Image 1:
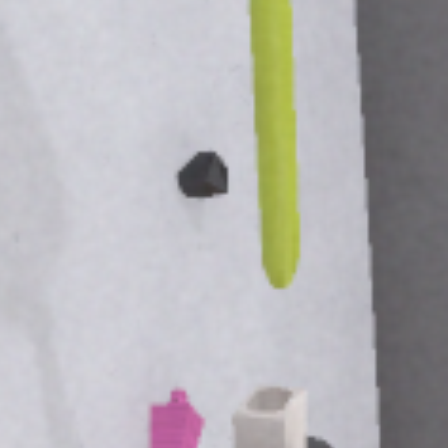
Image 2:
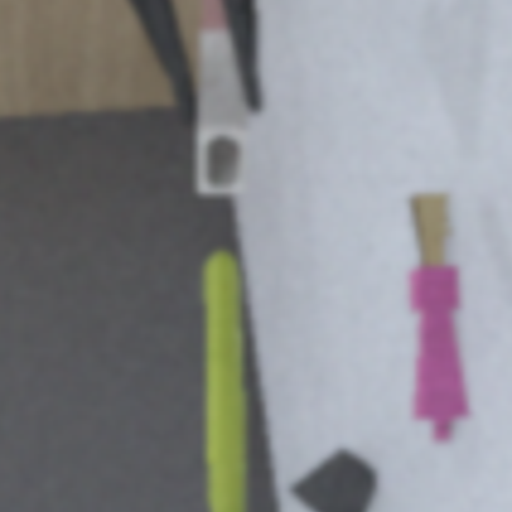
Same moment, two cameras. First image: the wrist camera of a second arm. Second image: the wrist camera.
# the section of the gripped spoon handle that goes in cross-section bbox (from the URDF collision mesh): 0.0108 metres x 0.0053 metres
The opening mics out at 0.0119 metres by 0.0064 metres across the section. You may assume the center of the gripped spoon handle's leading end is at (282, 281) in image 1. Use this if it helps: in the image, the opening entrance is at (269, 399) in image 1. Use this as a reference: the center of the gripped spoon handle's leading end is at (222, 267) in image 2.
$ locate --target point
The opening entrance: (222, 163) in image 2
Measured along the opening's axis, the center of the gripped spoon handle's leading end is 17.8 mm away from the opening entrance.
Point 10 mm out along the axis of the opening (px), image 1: (269, 342)
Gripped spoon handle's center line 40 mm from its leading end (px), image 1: (272, 47)
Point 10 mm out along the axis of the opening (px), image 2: (222, 195)
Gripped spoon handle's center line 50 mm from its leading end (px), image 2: (226, 460)
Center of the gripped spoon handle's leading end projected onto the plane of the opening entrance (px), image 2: (222, 206)
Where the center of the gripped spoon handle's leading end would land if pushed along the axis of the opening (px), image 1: (283, 380)
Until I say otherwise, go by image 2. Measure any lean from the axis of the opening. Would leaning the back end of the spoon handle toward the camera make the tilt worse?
Yes
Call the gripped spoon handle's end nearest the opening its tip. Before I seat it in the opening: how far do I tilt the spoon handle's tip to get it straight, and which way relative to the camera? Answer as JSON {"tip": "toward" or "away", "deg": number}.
{"tip": "toward", "deg": 6}
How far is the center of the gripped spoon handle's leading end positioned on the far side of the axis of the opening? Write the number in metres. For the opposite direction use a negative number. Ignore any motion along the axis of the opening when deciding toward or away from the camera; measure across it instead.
0.0098
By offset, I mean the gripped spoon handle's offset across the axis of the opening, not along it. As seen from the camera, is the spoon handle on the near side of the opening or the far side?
far
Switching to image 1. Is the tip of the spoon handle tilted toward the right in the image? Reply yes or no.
yes
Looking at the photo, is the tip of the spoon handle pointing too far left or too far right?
It's pointing too far right.
